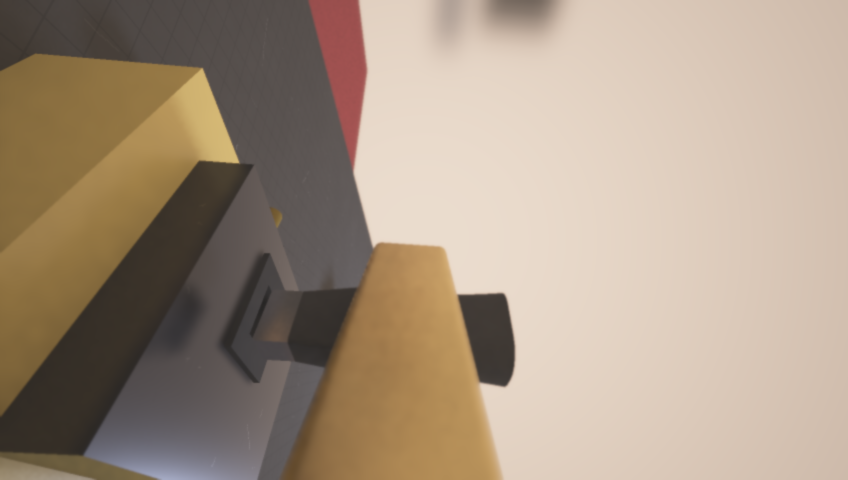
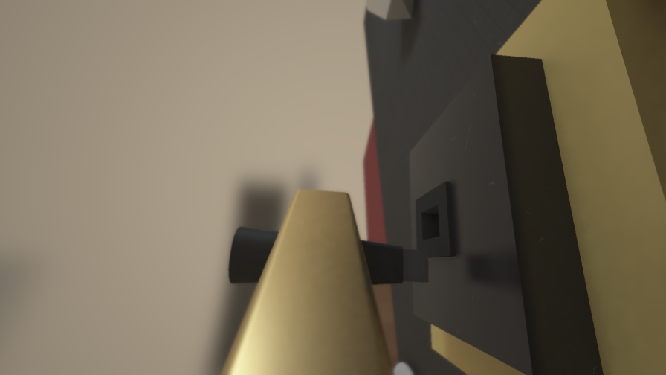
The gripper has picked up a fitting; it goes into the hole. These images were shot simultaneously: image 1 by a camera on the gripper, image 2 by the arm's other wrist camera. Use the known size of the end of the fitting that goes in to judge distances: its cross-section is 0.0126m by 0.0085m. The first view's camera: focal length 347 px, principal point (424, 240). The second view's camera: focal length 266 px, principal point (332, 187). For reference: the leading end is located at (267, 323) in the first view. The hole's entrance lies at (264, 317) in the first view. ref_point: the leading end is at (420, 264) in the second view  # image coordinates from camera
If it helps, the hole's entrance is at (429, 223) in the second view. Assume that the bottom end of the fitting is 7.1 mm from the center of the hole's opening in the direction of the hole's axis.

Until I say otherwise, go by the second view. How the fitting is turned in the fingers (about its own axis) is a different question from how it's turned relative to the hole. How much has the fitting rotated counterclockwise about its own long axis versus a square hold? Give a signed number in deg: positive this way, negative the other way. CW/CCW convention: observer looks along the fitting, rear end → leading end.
29

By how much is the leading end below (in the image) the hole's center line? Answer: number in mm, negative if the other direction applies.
13.1

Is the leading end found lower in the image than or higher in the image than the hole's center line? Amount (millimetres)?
lower, 13.1 mm
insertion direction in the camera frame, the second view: [1.00, 0.07, 0.04]
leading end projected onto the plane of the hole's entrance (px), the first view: (234, 321)

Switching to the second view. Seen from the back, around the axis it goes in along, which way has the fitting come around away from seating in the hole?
Clockwise
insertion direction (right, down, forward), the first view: [-1.00, -0.07, -0.04]
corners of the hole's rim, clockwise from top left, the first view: (268, 284), (277, 304), (261, 351), (249, 333)

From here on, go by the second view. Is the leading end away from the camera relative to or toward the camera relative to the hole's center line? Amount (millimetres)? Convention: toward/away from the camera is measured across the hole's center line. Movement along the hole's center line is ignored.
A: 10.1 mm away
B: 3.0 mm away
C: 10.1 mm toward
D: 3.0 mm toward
C

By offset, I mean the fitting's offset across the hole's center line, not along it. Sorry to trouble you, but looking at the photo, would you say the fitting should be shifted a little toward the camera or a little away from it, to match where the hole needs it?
away
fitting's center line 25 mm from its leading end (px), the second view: (336, 259)
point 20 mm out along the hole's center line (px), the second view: (372, 219)
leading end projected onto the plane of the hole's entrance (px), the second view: (443, 266)

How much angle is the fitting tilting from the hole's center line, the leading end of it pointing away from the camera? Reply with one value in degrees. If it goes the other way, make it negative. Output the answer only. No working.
0
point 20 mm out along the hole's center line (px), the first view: (340, 322)
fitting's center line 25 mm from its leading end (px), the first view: (380, 330)
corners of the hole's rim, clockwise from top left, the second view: (421, 212), (438, 204), (439, 236), (422, 240)

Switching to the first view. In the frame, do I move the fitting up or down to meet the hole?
up

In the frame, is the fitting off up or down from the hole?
down
